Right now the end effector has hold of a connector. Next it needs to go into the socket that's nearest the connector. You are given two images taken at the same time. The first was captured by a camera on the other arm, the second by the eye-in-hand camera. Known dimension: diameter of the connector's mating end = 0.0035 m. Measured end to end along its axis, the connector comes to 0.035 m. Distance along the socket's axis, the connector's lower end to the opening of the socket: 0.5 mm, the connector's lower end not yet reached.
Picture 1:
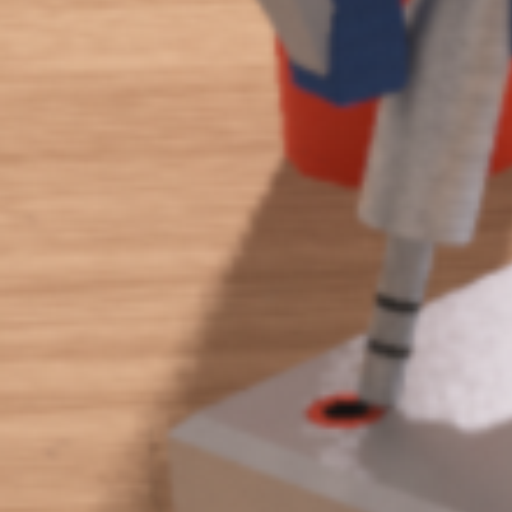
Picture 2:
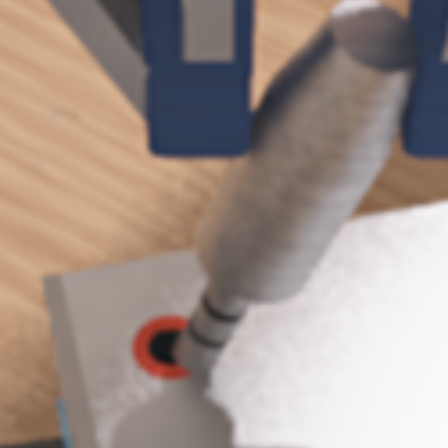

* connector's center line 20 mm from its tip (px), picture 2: x=283, y=199
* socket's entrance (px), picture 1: x=346, y=411
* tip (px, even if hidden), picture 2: x=193, y=358
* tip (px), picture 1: x=376, y=404

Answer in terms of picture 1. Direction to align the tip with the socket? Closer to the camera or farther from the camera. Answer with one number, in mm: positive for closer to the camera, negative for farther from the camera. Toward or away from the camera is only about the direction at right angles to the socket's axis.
0

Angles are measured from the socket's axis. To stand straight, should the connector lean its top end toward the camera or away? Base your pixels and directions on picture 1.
toward

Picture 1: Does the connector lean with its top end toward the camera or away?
away
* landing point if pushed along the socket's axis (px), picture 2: x=193, y=362
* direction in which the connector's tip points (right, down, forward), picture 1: [-0.22, 0.95, 0.24]
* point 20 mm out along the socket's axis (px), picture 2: x=163, y=176
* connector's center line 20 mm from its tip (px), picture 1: x=431, y=148
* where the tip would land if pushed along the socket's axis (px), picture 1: x=376, y=410

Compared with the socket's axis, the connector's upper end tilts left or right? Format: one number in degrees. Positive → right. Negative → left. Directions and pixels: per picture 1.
16

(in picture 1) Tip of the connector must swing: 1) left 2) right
2

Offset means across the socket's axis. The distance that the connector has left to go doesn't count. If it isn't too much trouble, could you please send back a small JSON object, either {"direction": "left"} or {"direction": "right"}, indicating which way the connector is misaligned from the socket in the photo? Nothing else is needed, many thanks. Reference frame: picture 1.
{"direction": "right"}

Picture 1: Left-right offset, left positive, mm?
-2 mm
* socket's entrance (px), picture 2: x=170, y=347
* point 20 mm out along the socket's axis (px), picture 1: x=327, y=162

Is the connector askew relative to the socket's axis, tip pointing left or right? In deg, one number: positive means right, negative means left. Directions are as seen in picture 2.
-18

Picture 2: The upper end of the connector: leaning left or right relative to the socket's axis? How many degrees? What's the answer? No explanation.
18° right
